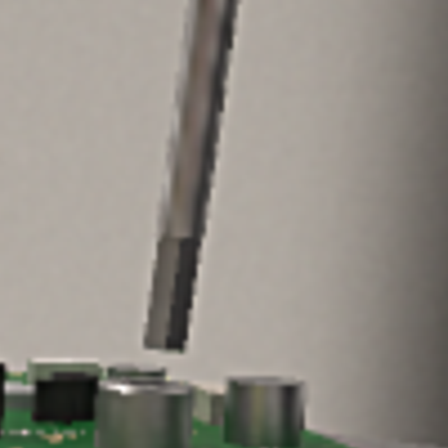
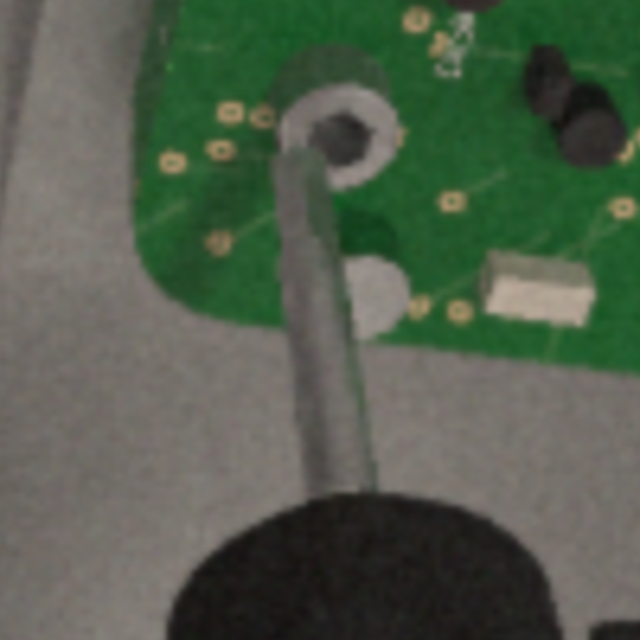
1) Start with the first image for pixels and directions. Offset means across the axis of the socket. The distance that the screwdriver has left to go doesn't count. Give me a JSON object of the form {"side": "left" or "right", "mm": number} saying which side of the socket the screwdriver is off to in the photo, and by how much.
{"side": "right", "mm": 1.3}

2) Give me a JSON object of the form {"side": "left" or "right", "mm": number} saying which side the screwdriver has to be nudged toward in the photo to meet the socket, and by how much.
{"side": "left", "mm": 1.3}

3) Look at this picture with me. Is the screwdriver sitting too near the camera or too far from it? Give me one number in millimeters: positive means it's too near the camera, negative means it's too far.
+3.0 mm

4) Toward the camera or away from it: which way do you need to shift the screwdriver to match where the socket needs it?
Away

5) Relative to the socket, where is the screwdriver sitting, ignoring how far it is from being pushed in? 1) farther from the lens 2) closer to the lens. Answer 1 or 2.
2

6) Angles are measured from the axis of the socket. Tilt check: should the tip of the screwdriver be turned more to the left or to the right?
right
